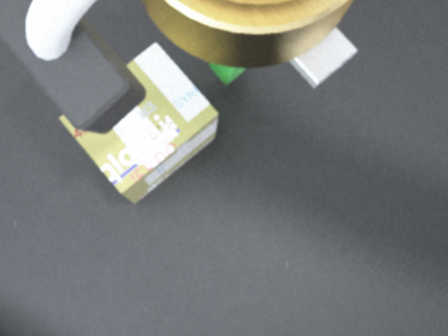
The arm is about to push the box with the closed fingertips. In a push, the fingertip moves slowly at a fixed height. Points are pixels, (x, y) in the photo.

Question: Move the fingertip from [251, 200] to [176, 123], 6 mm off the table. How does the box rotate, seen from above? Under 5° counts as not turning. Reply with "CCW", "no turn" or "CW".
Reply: CCW
